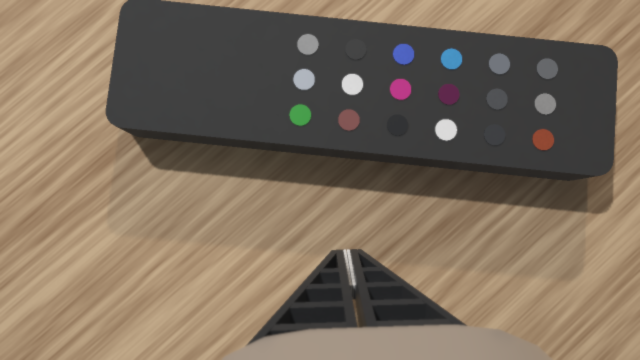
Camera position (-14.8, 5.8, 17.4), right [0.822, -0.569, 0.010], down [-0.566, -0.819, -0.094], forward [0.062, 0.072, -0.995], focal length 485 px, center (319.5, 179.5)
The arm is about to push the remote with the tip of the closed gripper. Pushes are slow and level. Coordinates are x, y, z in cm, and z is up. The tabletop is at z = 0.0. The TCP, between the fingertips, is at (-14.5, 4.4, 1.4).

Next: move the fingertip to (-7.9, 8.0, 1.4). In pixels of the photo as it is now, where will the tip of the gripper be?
(444, 56)

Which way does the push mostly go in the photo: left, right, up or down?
up

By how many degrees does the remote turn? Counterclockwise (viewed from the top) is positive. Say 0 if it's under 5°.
25

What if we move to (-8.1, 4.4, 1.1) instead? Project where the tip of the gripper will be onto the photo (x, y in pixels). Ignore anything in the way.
(499, 147)
